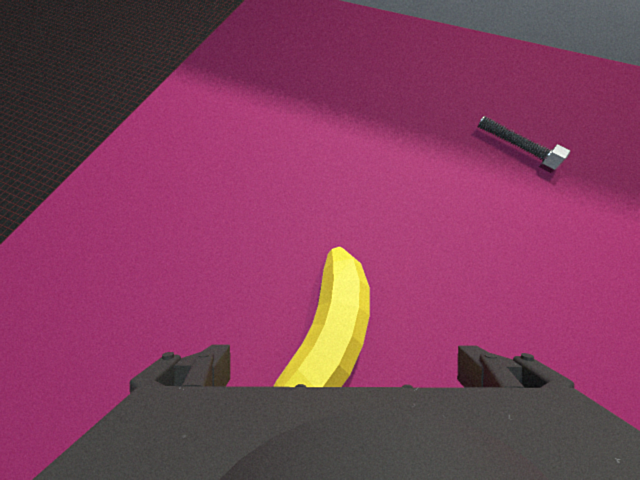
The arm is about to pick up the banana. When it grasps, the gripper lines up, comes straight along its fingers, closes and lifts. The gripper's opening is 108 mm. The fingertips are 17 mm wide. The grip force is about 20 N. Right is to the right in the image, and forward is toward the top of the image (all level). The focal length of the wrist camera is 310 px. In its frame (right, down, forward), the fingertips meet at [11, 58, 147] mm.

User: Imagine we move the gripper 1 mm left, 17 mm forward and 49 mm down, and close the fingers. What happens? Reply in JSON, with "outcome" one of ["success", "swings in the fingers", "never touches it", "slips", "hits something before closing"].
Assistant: {"outcome": "success"}

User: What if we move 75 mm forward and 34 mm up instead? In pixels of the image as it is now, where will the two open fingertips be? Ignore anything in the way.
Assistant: [232, 190] and [453, 190]

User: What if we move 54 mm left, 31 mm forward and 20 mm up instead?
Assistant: [112, 287] and [344, 287]
